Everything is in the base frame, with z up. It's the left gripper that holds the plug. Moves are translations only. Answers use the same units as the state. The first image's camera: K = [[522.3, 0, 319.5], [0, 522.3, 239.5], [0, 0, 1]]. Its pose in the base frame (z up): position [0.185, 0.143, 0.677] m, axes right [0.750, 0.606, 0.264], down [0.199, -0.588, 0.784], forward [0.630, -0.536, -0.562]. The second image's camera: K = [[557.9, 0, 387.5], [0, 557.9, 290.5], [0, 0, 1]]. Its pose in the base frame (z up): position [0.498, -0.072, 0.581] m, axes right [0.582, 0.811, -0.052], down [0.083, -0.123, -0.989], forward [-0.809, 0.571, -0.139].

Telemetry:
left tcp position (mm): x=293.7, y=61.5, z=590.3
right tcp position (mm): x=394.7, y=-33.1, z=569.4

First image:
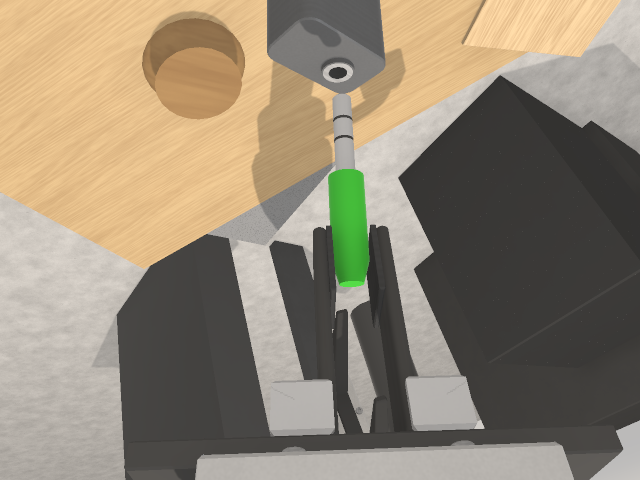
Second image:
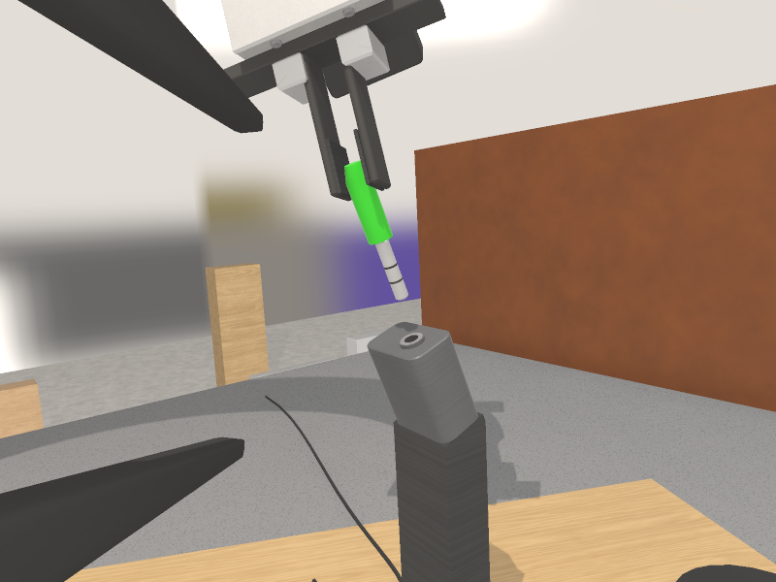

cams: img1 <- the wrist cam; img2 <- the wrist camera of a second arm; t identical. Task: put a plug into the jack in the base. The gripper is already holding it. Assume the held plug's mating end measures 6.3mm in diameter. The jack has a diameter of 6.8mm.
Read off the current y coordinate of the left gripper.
61.5
